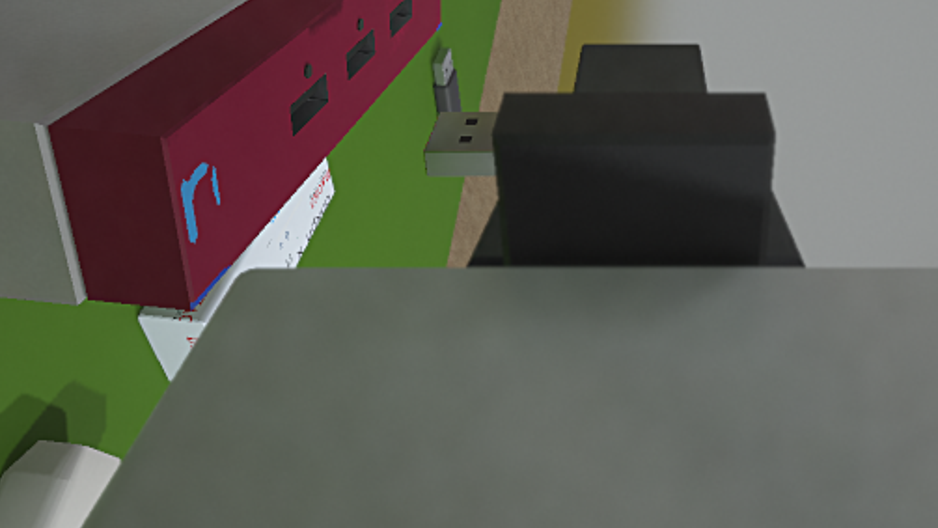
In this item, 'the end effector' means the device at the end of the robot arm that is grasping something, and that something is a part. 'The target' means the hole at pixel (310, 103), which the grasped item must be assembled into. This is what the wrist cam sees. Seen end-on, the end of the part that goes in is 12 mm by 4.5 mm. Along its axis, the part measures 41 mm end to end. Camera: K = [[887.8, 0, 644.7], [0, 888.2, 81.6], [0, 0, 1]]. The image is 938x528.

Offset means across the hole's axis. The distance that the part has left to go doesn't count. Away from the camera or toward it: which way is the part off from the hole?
away
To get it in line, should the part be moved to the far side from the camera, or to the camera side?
To the camera side, 7.2 mm.
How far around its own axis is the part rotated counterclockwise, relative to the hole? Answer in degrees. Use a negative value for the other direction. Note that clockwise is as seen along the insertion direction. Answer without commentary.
4
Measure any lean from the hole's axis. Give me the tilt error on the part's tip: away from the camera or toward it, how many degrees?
Toward the camera, 3°
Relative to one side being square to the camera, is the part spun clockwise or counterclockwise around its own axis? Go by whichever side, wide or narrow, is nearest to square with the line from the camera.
Counterclockwise
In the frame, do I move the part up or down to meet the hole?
up
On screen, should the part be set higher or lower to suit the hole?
higher
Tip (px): (433,142)
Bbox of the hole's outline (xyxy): [289, 72, 328, 137]
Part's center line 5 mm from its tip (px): (465,142)
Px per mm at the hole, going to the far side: 2.9
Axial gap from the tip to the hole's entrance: 16.8 mm
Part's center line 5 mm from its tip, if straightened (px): (465,145)
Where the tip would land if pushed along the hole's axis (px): (326,133)
